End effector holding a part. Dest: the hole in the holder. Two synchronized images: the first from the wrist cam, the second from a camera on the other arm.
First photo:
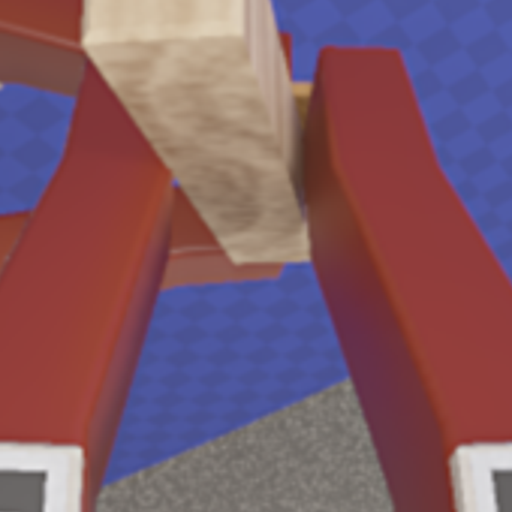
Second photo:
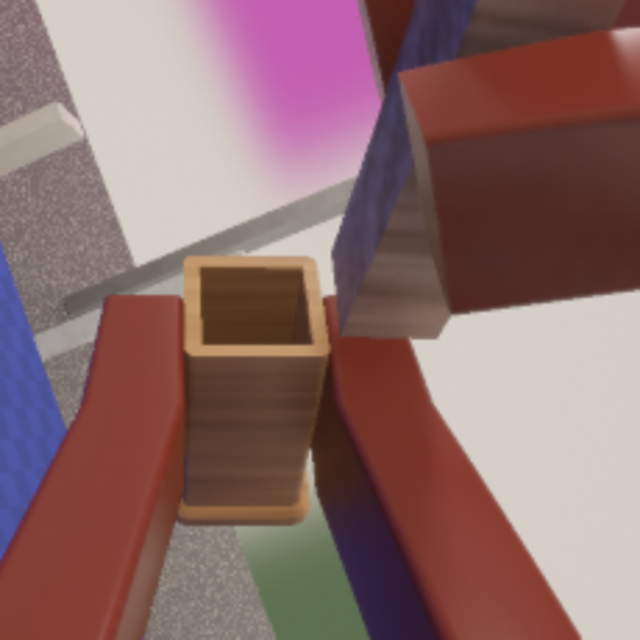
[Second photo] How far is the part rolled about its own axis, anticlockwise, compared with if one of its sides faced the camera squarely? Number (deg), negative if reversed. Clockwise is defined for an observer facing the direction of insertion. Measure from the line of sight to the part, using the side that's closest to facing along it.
28
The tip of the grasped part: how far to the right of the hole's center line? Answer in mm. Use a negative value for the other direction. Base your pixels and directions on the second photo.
14.7
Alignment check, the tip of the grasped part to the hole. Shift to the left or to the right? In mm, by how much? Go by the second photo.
14.7 mm left
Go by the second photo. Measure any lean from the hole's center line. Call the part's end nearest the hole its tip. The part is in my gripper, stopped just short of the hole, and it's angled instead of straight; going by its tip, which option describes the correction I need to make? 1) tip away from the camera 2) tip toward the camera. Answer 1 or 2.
2
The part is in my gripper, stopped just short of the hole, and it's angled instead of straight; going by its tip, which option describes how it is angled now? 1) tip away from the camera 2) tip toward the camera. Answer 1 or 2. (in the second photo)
1
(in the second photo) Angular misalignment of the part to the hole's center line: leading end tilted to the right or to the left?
Left
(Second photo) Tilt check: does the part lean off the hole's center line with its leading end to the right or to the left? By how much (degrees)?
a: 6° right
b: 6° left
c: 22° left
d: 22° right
b
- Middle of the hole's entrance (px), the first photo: (277, 131)
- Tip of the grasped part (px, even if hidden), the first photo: (275, 223)
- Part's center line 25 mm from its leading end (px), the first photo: (254, 175)
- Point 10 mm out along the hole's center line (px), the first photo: (285, 104)
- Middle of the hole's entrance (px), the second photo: (254, 303)
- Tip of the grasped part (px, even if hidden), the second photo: (381, 298)
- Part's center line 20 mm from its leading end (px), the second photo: (430, 192)
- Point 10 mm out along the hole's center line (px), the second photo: (260, 240)
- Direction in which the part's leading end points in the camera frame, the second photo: [-0.06, 0.48, 0.88]
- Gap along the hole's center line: 1.5 mm
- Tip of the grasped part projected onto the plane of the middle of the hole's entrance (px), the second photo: (379, 307)
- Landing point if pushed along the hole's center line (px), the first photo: (274, 226)
